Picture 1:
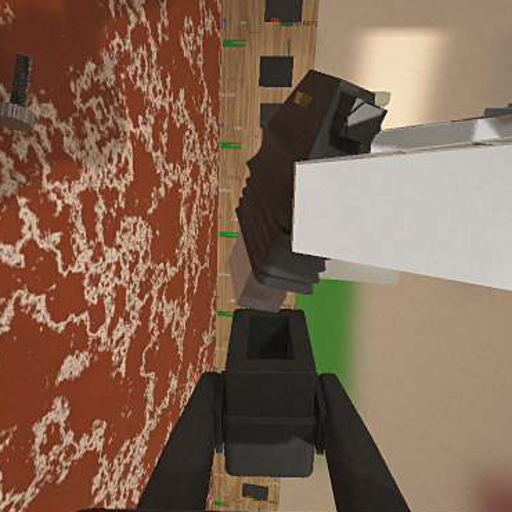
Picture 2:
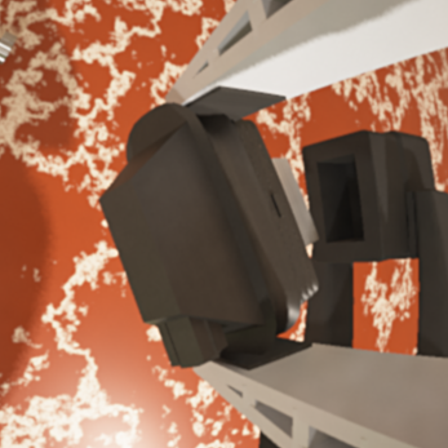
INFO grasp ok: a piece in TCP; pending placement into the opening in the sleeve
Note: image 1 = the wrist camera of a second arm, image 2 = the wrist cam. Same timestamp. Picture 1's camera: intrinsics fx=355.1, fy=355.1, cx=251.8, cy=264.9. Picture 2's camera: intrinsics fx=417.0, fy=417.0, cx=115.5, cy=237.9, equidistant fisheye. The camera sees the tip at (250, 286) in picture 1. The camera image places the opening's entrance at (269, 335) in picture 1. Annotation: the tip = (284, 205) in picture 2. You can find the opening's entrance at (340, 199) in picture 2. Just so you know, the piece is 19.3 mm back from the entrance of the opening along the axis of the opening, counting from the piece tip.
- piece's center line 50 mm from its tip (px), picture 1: (314, 138)
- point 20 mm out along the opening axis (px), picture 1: (270, 284)
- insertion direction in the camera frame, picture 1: [0.01, 0.92, 0.39]
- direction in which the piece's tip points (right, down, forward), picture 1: [-0.34, 0.81, 0.47]
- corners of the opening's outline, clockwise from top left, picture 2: (316, 162), (354, 153), (364, 241), (325, 243)
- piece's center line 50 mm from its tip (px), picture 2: (187, 237)
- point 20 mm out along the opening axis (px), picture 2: (299, 202)
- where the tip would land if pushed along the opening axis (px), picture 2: (324, 203)
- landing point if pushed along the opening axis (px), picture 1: (251, 336)

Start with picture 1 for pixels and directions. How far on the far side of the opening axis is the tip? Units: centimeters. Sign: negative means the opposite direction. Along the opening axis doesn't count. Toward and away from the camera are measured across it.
-0.03

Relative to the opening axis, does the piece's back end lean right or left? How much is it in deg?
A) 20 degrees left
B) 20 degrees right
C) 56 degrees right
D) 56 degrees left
B

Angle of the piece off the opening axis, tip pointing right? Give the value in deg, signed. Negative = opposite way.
-20

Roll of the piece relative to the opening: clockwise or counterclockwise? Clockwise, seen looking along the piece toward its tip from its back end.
counterclockwise

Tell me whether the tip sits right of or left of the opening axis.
left

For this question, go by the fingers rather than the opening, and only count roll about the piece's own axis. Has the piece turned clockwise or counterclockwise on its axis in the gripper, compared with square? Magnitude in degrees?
counterclockwise, 14 degrees

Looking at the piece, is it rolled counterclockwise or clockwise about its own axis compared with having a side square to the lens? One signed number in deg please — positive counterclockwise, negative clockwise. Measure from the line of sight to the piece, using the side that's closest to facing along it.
22

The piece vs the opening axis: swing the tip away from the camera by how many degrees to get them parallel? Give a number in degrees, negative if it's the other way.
-7

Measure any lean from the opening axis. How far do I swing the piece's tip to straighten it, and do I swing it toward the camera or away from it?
7°, toward the camera

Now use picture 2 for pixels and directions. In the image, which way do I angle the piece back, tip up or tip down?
Tip down

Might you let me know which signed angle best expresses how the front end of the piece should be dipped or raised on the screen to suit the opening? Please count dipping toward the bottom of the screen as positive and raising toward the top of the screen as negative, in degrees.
+5°
